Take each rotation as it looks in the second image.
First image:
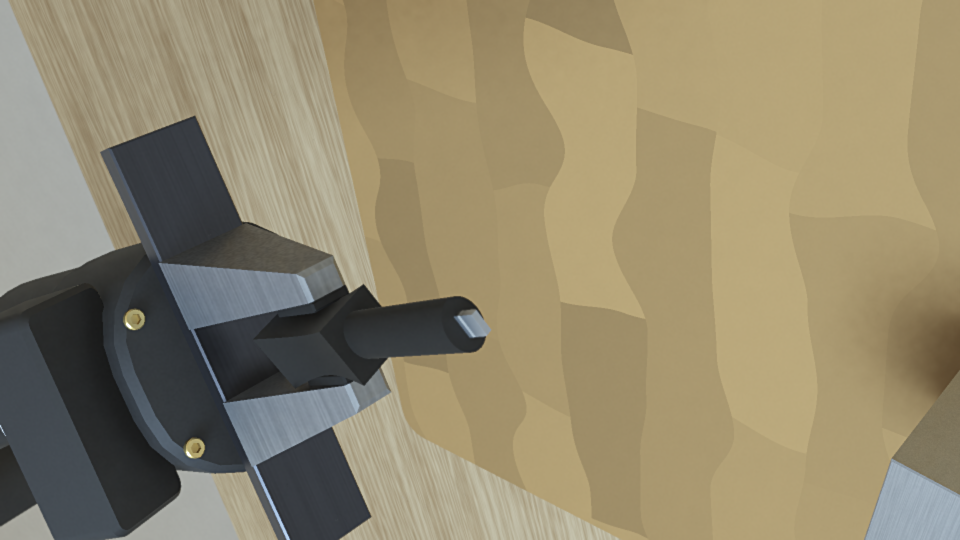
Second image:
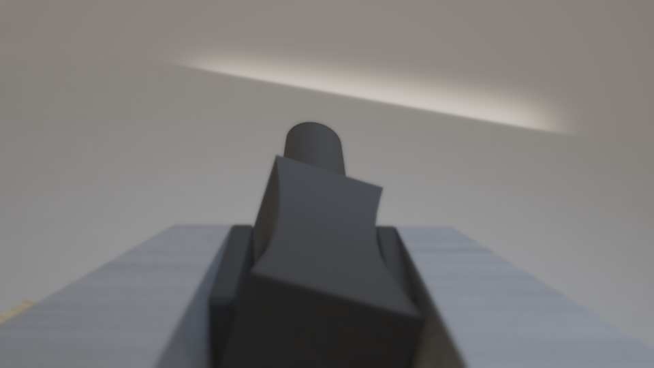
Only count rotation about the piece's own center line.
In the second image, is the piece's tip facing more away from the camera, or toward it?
away

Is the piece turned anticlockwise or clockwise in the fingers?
clockwise

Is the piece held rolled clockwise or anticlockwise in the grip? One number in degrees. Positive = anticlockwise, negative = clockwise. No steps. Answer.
-17
